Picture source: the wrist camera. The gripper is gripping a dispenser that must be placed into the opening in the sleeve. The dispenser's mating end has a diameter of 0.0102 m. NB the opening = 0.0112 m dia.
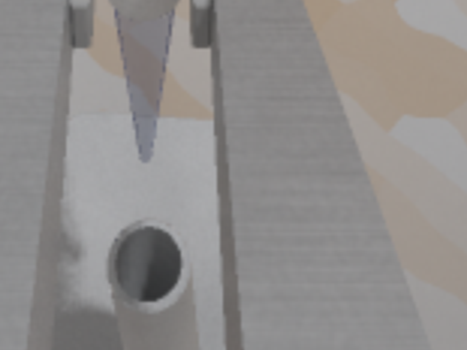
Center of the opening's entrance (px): (148, 263)
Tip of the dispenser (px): (145, 156)
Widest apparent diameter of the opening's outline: 76 px
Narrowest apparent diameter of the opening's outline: 67 px
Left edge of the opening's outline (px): (115, 270)
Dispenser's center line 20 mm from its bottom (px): (145, 85)
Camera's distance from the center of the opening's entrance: 18.8 cm
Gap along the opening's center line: 4 mm
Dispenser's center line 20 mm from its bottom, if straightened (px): (136, 95)
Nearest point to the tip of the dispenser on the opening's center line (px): (146, 252)
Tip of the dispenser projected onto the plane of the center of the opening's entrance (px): (147, 168)
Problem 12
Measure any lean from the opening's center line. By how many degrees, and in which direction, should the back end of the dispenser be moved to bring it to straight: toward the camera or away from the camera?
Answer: 4°, toward the camera
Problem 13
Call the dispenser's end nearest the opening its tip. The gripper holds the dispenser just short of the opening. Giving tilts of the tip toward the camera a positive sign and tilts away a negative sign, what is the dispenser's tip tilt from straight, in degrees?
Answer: +4°
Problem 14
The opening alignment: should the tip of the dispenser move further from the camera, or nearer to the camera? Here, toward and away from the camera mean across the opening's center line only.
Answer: Nearer
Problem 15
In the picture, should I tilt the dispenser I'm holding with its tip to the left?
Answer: No
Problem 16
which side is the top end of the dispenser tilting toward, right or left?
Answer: right
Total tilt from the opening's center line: 6°
